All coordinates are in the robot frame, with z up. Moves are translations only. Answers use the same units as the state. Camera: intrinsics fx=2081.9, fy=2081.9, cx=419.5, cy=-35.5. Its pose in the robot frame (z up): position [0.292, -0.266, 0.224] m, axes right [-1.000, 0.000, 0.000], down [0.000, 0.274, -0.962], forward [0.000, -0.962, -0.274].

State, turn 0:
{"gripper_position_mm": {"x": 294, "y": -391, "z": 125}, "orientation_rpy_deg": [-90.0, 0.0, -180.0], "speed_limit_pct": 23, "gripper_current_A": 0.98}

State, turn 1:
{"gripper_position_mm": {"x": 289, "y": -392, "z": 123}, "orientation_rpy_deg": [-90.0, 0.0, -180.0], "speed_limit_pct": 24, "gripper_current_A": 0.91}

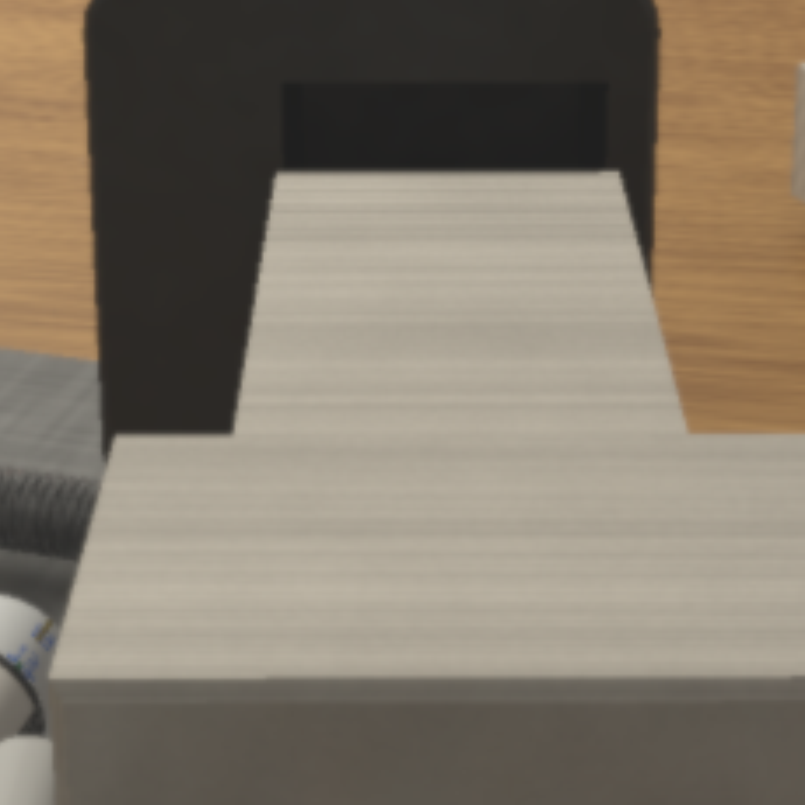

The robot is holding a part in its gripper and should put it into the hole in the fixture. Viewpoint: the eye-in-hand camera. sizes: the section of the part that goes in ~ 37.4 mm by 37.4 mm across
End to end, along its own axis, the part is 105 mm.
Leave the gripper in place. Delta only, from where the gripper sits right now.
{"x": 0, "y": 0, "z": 0}
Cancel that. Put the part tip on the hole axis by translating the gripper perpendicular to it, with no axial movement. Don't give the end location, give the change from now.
{"x": 0, "y": 0, "z": 0}
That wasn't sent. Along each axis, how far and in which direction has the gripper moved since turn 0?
{"x": -5, "y": -1, "z": -2}
